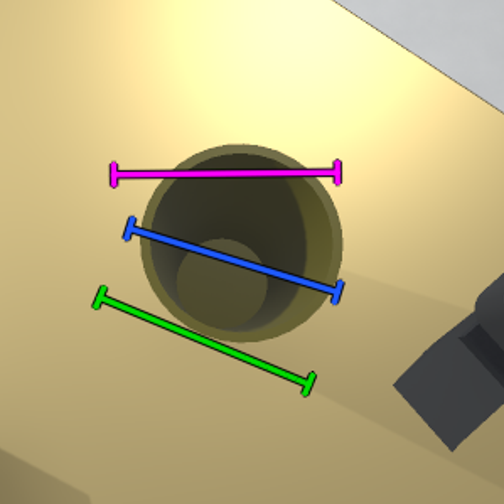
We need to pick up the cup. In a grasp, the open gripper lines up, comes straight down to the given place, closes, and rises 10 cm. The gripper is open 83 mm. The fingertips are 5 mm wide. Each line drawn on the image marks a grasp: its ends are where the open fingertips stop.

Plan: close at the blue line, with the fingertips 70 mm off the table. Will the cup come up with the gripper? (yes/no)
yes
